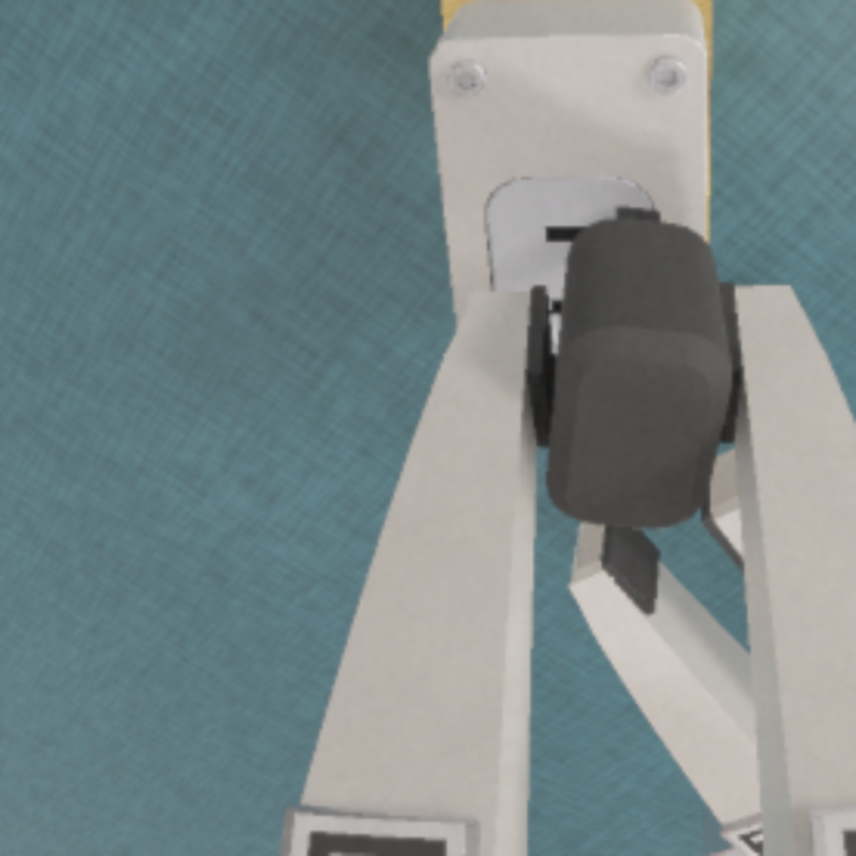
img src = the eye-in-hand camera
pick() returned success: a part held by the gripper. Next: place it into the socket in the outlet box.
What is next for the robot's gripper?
Roll the part 8 deg anticlockwise, as seen from its rear end. Move the part 8.5 mm to the left and 4.8 mm further from the camera. Then push it straight in.
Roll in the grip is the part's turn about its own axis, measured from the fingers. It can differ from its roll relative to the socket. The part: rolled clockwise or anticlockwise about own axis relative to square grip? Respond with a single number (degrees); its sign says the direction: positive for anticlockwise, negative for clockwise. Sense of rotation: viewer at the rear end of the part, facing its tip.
-8
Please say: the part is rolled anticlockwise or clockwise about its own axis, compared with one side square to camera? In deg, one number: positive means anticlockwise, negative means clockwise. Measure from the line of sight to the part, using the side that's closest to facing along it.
-8
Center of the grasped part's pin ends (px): (631, 249)
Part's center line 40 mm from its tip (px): (635, 414)
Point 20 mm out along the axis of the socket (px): (562, 345)
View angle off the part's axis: 29 deg
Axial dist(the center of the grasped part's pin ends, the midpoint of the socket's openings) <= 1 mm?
Yes
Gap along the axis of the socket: 0.3 mm
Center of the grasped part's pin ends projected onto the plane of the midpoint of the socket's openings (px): (632, 248)
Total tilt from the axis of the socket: 2 deg
